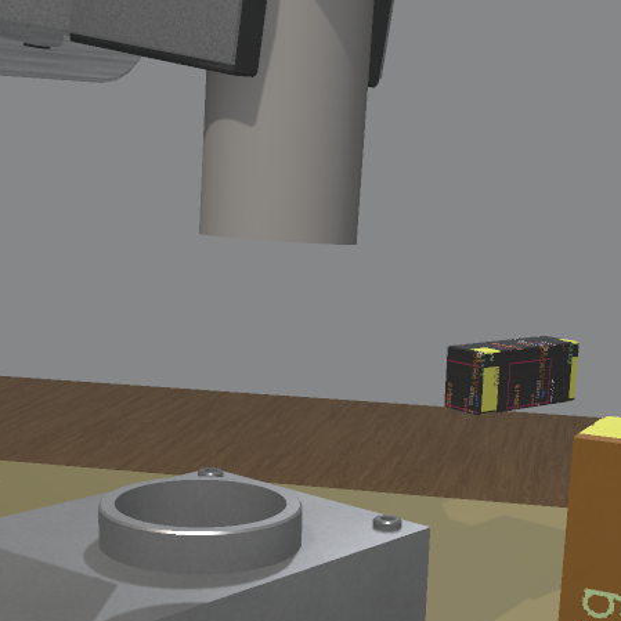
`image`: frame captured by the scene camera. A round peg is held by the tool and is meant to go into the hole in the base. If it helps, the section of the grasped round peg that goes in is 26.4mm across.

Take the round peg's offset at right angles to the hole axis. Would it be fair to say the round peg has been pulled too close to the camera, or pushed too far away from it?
pushed

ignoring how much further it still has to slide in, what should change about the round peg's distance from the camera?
make it closer

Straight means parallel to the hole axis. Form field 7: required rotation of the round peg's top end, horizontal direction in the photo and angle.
Left, 2°

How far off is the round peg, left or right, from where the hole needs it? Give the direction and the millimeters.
12.5 mm right

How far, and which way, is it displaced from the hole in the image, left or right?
12.5 mm right

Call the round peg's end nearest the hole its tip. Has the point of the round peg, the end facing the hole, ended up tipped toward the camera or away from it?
Toward the camera

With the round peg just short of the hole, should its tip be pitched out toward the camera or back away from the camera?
Back away from the camera

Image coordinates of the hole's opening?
[201, 502]

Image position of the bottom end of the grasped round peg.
[277, 239]

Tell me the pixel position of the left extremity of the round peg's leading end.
[199, 233]

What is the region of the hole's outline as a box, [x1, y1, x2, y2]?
[114, 479, 286, 527]

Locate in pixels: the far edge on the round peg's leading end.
[275, 236]

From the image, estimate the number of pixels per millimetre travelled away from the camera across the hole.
1.7

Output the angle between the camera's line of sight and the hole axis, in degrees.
74

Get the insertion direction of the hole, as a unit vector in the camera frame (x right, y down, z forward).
[-0.03, 0.96, 0.27]

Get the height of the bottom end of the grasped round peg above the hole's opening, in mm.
43.2

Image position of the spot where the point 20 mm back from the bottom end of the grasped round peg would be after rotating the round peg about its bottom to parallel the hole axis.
[280, 114]

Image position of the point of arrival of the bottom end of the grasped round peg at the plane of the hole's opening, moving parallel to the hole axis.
[273, 487]
